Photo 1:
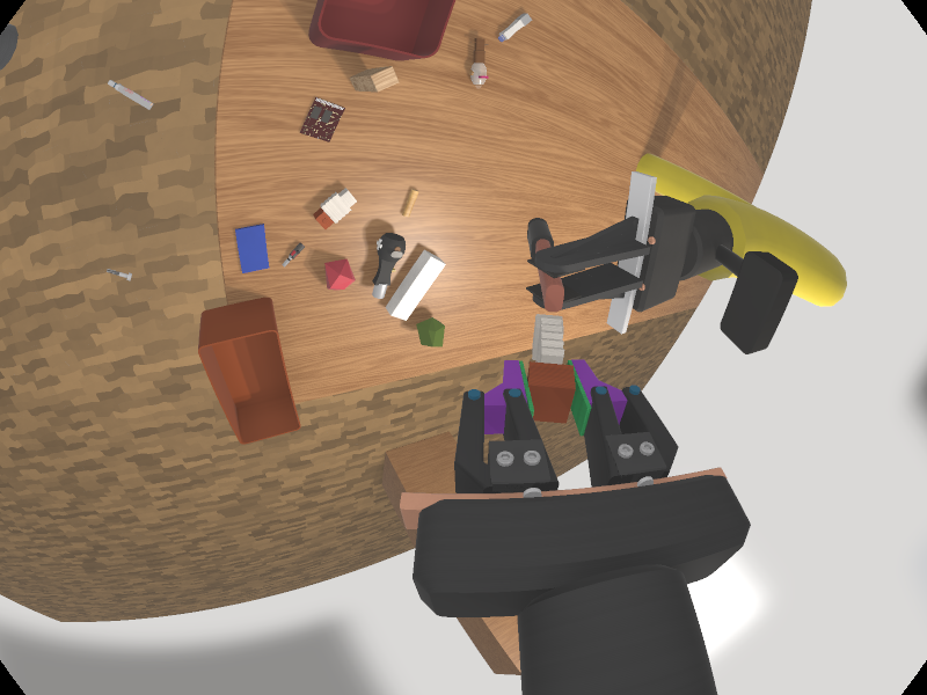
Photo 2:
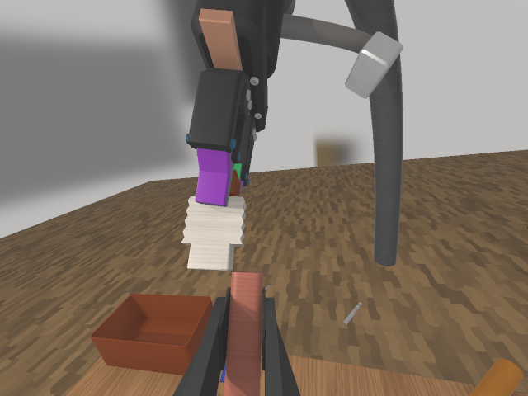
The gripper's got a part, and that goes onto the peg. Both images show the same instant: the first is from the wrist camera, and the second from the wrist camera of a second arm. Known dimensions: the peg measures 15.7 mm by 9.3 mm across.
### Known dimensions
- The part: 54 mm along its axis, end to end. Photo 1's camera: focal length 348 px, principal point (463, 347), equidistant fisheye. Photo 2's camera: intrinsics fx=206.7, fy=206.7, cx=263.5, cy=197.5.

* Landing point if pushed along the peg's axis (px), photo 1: (547, 330)
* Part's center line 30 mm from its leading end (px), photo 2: (217, 213)
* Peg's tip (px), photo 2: (247, 272)

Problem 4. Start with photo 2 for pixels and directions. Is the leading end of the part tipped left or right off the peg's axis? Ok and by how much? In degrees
Left, 1°

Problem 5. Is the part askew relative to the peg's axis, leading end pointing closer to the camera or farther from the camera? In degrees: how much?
Closer, 4°

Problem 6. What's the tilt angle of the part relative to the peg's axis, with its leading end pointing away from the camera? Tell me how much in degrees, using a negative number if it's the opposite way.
-4
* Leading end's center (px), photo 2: (210, 269)

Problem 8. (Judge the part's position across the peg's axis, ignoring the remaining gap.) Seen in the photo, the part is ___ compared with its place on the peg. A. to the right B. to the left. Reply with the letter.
B
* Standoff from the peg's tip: 0.6 mm

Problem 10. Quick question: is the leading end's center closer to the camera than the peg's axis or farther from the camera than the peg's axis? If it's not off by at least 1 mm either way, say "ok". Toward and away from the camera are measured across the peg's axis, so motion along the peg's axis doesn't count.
Farther
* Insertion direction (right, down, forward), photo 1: [0.11, -0.61, 0.79]
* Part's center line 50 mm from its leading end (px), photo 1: (548, 399)

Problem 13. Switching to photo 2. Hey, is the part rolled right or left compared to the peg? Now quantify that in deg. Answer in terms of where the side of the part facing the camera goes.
0°

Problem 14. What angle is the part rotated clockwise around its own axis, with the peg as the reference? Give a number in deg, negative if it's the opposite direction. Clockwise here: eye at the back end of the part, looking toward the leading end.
0

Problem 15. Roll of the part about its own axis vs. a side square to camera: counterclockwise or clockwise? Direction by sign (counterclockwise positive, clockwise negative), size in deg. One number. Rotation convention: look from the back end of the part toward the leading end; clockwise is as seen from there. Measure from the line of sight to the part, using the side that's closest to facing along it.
-14
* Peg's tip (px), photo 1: (554, 298)
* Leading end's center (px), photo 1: (547, 331)
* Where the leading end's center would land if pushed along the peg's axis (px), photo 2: (210, 270)
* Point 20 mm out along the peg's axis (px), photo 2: (249, 232)

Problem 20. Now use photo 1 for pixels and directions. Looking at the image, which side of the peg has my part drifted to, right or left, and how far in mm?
Left, 6.9 mm

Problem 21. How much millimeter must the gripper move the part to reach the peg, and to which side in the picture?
6.9 mm to the right
